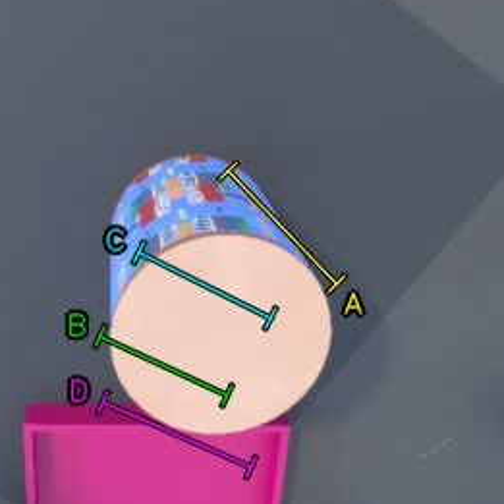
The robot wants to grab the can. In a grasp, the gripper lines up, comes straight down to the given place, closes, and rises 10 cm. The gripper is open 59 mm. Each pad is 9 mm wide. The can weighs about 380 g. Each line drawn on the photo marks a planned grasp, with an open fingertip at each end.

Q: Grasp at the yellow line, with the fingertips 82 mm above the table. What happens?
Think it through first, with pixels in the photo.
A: Open fingertips: [228, 171] and [336, 284]
Way in: clear.
The fingers overlap it by 28 mm from their tips.
They meet a corner or a slope.
That's too steep for friction to hold.
Answer: It slips out as the fingers close.
